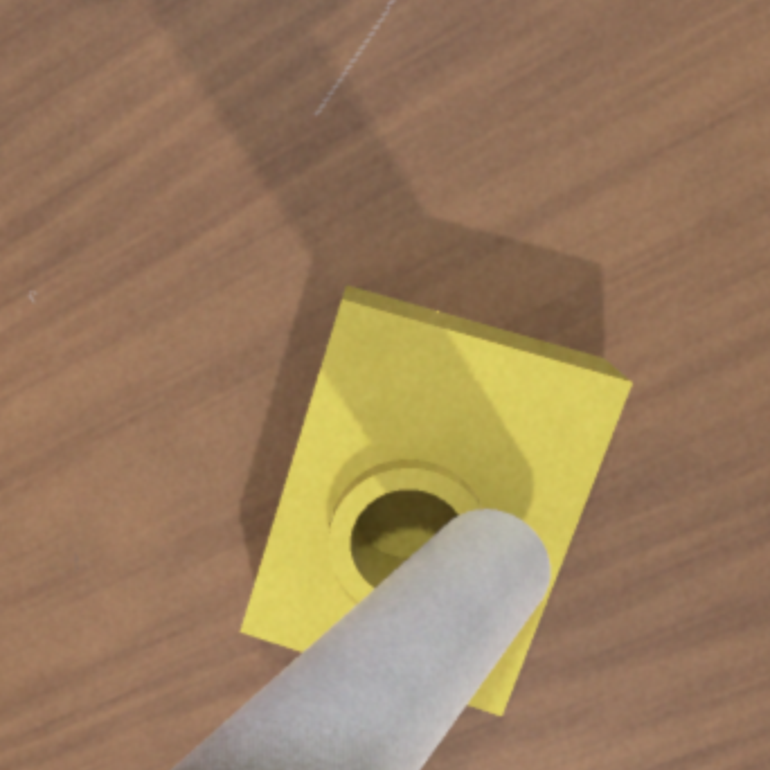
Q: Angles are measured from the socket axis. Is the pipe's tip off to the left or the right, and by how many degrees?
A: The right, 20°
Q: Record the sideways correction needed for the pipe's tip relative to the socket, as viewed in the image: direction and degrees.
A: Left, 20°
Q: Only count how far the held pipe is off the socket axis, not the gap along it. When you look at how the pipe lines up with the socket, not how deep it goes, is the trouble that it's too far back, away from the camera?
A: Yes
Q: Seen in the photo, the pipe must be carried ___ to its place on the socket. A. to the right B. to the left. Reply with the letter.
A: B
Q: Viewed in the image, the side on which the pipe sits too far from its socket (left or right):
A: Right
